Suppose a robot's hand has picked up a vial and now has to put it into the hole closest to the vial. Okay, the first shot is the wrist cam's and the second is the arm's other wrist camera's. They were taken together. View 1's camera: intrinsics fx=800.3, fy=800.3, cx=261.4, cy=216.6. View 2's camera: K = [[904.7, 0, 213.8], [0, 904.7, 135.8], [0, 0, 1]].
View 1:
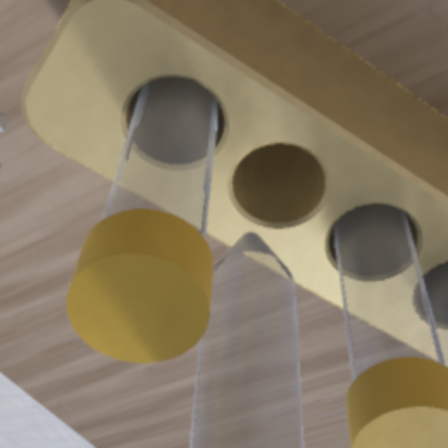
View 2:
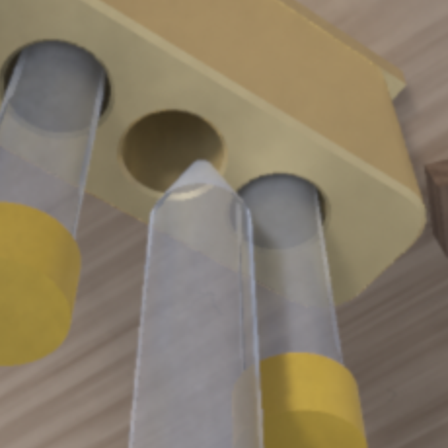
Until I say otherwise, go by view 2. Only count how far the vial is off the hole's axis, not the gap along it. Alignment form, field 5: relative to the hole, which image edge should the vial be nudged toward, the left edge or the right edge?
Left edge
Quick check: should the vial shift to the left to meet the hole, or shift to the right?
It should shift to the left.
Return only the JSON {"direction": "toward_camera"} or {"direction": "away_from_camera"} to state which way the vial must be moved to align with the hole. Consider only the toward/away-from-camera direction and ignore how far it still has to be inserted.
{"direction": "away_from_camera"}
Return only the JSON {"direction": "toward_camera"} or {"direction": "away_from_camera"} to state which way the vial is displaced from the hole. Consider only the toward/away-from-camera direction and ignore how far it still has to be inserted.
{"direction": "toward_camera"}
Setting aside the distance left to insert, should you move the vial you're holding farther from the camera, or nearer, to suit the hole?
Farther
